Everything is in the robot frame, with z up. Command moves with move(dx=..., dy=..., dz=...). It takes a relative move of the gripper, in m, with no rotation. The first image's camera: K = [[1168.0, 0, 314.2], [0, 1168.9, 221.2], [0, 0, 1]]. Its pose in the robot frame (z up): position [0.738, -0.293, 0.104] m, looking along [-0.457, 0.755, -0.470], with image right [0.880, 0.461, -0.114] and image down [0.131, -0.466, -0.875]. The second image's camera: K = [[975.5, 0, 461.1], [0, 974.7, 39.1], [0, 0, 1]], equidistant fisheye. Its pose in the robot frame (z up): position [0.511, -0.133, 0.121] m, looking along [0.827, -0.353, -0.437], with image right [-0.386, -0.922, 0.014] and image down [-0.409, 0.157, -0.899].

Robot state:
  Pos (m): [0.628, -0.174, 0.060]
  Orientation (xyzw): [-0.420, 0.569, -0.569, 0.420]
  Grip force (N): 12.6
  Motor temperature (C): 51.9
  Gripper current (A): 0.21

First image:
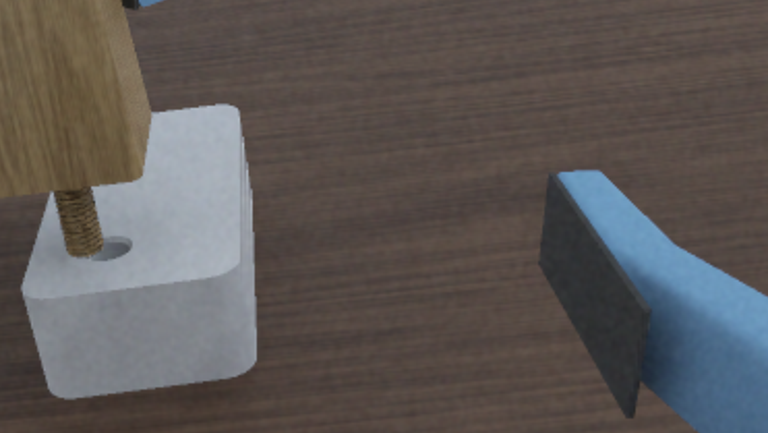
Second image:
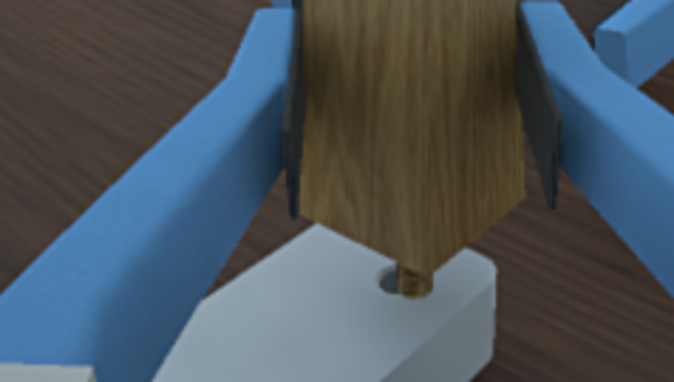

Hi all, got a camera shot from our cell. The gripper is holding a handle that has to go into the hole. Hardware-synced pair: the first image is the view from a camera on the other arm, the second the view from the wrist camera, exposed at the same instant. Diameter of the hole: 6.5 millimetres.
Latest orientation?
[-0.420, 0.569, -0.569, 0.420]

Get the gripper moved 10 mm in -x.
move(dx=-0.010, dy=0.000, dz=0.000)

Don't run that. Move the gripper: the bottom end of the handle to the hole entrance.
move(dx=0.003, dy=0.001, dz=0.000)
